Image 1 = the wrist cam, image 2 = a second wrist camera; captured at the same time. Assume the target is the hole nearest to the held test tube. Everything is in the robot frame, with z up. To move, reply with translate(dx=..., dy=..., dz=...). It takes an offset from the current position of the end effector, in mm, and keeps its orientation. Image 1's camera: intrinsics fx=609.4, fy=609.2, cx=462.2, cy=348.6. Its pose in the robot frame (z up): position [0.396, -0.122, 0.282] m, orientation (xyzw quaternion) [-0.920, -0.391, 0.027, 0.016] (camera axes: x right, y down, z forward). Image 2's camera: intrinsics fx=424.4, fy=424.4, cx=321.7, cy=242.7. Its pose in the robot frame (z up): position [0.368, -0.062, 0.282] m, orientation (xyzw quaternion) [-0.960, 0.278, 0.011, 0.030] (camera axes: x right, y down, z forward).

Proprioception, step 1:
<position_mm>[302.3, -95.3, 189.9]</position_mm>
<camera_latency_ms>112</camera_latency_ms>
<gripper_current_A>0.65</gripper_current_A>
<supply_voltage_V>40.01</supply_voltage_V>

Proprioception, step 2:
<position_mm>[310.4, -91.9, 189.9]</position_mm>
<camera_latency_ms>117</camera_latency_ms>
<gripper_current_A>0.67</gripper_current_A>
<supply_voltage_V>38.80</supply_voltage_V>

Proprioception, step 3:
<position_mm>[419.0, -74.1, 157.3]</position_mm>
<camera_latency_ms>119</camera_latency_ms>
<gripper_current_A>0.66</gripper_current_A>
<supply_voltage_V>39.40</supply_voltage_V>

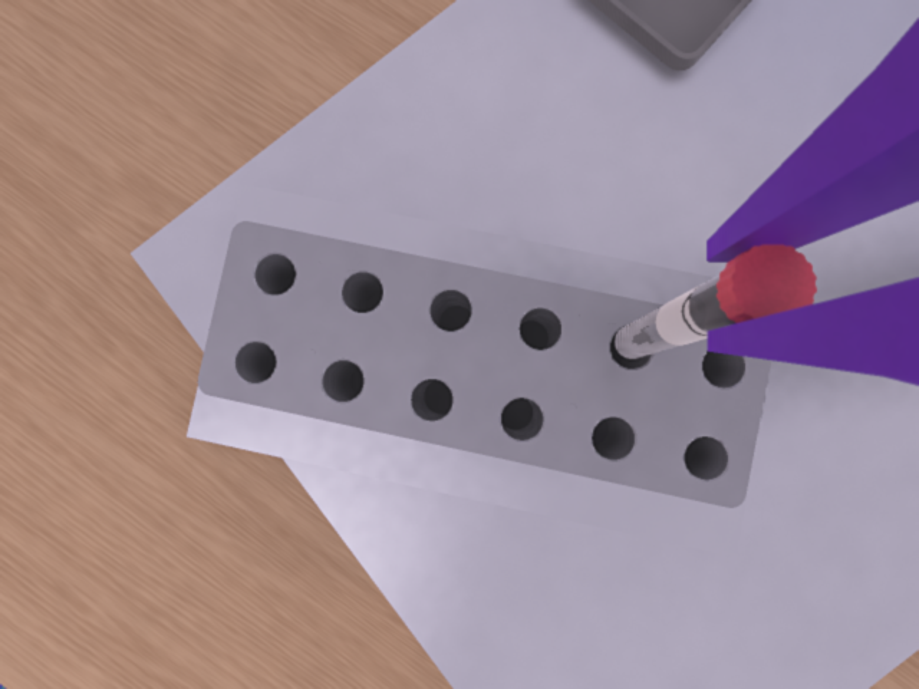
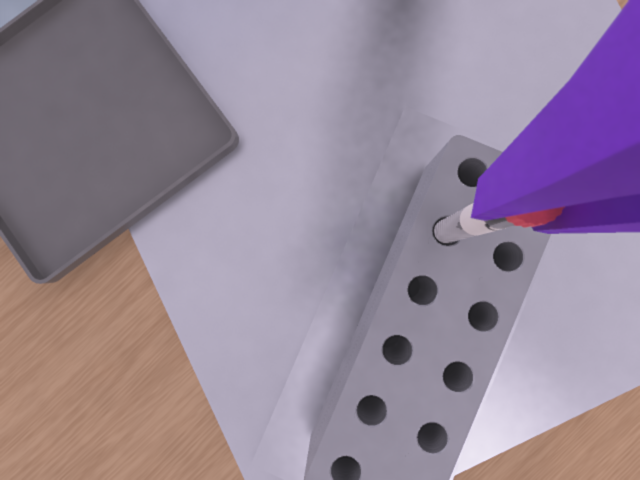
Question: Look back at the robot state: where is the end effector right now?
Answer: [419.0, -74.1, 157.3]
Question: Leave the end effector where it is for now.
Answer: translate(dx=0.0, dy=0.0, dz=0.0)
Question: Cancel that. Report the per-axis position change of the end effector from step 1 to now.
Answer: [116.7, 21.2, -32.6]
